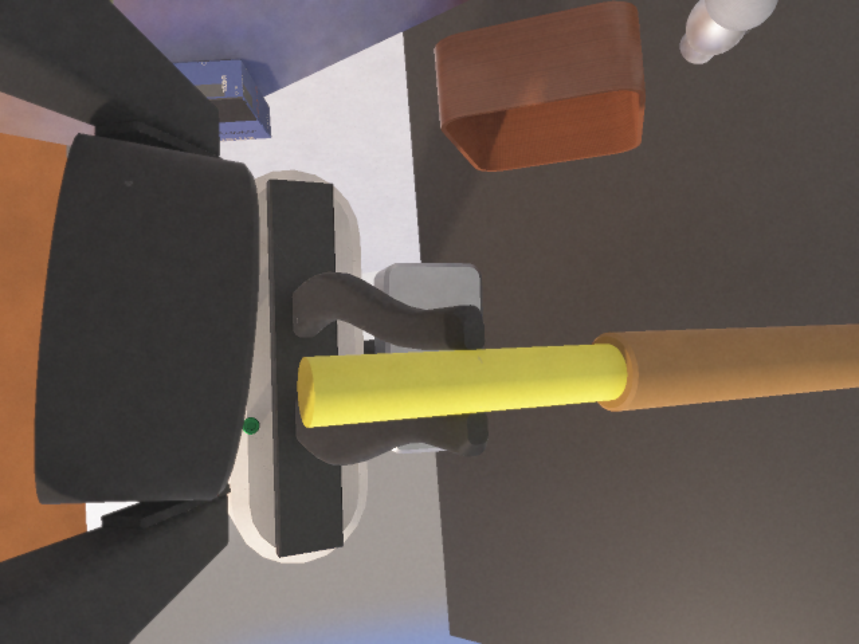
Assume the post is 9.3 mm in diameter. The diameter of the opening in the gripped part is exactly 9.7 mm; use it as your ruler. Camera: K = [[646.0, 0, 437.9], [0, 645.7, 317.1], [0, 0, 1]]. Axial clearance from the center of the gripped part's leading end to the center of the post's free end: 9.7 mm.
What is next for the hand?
Tilt the gripped part's back end 6.0° down in the image, pivoting on its leading end. Move the gripped part 8 mm down in the image and 2 mm away from the camera. Then guide it straight on.
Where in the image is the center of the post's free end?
(305, 392)
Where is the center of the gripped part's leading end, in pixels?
(229, 329)
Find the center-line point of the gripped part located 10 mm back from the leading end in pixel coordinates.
(141, 322)
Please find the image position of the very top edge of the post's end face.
(304, 357)
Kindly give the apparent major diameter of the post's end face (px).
70
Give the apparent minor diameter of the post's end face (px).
17
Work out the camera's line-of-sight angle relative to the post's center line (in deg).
76.5
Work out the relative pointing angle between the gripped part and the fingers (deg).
50.0
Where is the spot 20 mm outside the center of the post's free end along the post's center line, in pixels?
(139, 403)
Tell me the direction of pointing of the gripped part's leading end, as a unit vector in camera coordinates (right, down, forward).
[0.90, 0.09, 0.42]
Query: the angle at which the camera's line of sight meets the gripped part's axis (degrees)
82.8
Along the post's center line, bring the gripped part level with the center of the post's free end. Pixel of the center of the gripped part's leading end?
(306, 327)
